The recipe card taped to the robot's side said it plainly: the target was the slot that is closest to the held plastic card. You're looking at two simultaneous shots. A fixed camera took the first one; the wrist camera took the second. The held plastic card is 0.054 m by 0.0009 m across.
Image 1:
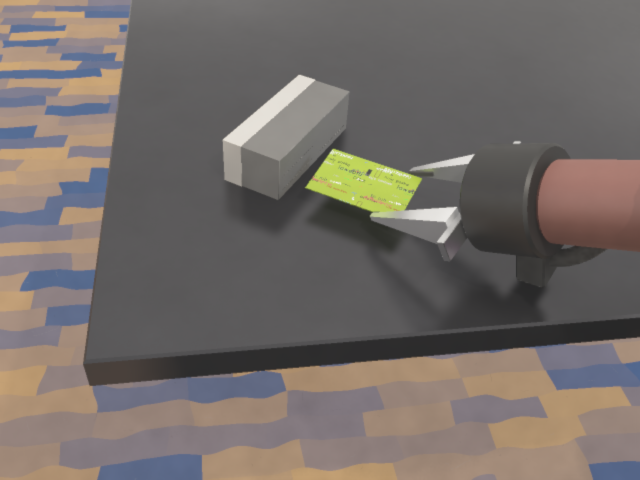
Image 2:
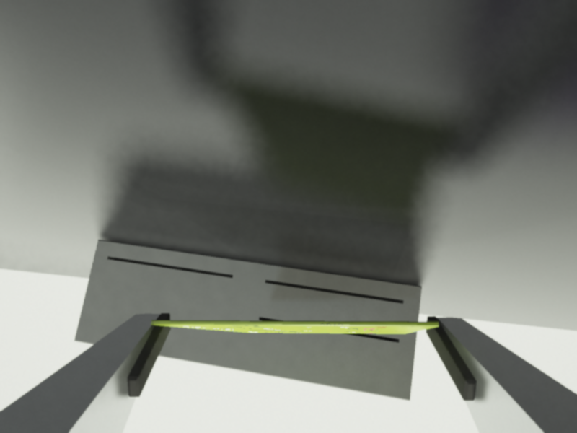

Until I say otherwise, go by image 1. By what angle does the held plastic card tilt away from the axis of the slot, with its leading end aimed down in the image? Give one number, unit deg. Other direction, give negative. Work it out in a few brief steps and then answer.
Leading end at x=319, y=167
50 mm back along its center line: x=371, y=185
If it were straight, that would be at x=370, y=186
The difference has a component of 1.1 px up in the image
At about 1.17 px/mm, that's 1.1 / 1.17 = 0.9 mm
Its tail end leans asin(0.9 / 50) = 1° that way, so its leading end points down in the image
Final answer: 1
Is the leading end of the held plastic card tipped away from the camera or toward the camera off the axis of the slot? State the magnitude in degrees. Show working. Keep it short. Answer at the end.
If it were straight, the held plastic card would be seen about 70° from end-on
It's seen about 71° from end-on
Its tail end leans 71 - 70 = 1° away from the camera, so its leading end points toward the camera
Final answer: 1° toward
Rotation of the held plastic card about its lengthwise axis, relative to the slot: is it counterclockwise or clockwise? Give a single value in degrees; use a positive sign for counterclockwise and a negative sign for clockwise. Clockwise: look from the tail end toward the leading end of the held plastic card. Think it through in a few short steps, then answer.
Across its leading end, its midline runs from x=306, y=186 to x=332, y=150
Matched to the slot, that would run from x=306, y=183 to x=332, y=153
So it's rolled about 9° counterclockwise
Final answer: 9
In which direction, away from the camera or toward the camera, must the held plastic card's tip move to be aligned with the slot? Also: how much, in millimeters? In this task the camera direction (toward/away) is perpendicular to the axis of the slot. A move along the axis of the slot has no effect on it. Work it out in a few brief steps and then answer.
Leading end at x=319, y=167, slot at x=298, y=161
Gap along the axis ≈ 21.8 mm
Pushed straight in, it lands at x=298, y=160
Its miss has a component of 0.4 px toward the camera
Scale that way ≈ 0.42 px/mm
Offset = 0.4 / 0.42 = 1.0 mm
Final answer: 1.0 mm away
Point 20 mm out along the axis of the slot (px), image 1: x=317, y=168
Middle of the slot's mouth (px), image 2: x=327, y=329
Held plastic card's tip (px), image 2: x=324, y=331
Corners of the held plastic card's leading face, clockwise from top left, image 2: x=251, y=330, x=400, y=331, x=400, y=333, x=251, y=332
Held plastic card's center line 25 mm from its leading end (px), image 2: x=318, y=330
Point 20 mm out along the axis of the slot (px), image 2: x=325, y=328
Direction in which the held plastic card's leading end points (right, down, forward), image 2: [0.15, 0.23, 0.96]
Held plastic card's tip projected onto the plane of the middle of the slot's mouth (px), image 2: x=327, y=332
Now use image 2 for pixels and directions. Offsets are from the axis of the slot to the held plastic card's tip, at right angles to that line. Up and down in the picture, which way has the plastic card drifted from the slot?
Down
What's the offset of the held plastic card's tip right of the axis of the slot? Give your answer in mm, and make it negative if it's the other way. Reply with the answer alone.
-0.1
